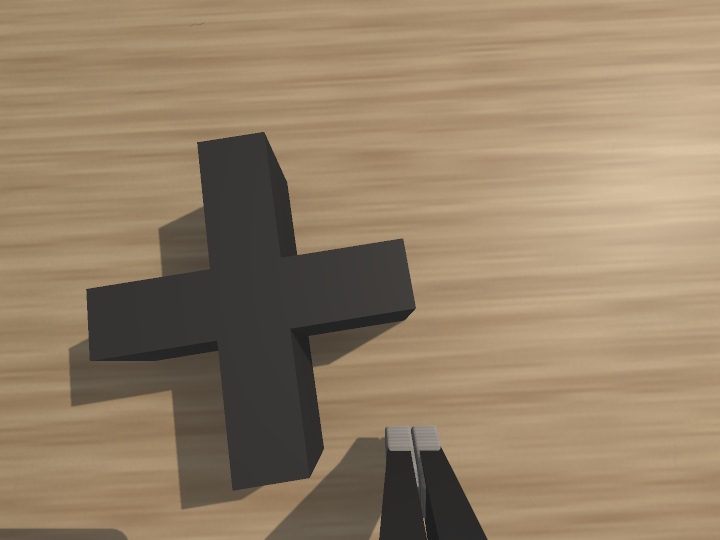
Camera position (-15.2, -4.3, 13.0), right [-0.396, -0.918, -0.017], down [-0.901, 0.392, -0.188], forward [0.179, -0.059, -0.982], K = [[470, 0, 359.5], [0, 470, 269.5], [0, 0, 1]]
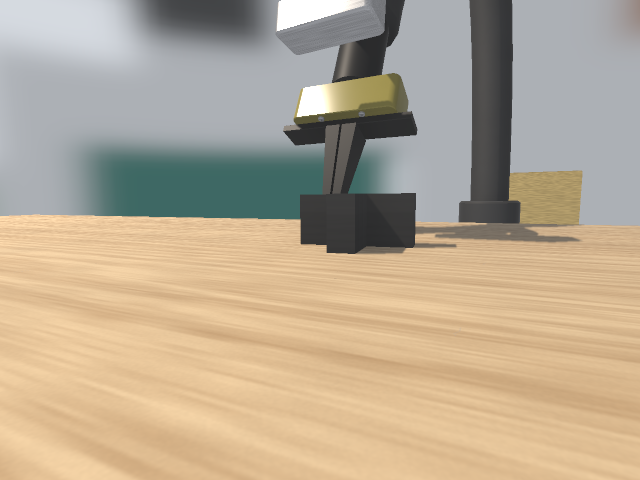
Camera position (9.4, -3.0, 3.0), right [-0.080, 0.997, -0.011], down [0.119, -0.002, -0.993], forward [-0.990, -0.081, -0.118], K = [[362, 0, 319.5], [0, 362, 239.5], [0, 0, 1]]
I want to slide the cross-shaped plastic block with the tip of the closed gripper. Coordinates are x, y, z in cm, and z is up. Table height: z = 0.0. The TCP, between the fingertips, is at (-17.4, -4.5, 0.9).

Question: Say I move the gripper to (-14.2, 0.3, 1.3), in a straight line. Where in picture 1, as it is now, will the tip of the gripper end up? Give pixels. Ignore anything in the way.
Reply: (177, 396)

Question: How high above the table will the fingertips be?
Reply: 1.3 cm

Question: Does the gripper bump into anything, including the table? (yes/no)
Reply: yes
